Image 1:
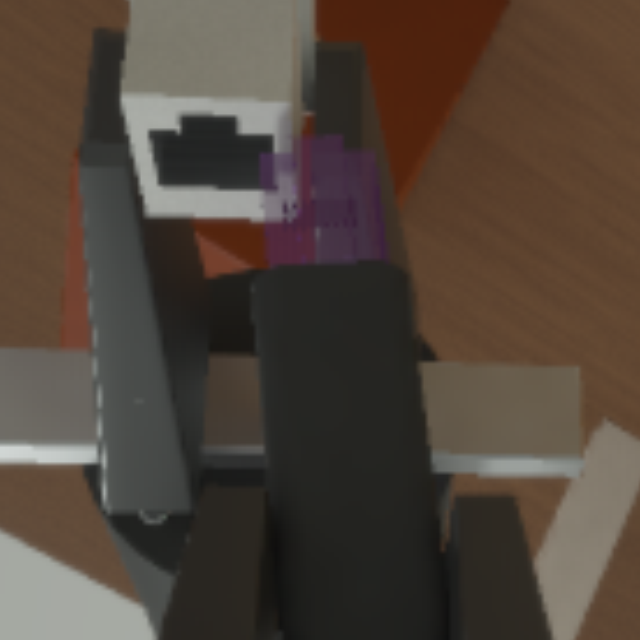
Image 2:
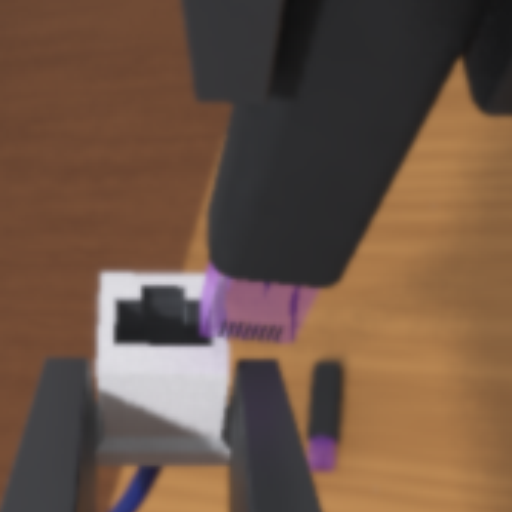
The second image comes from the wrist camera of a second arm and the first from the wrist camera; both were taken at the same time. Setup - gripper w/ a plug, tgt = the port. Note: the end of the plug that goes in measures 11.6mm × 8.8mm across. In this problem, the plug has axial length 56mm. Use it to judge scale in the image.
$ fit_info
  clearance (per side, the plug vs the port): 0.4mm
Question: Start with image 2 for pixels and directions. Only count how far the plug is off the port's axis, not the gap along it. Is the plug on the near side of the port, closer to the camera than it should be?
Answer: No
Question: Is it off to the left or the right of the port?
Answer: right
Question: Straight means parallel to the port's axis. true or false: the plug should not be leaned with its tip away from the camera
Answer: true
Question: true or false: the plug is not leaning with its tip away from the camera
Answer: false
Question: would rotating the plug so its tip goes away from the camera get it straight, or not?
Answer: no
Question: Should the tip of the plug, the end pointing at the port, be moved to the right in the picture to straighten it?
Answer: Yes
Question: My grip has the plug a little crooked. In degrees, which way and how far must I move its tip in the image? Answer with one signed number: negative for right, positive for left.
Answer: -7°
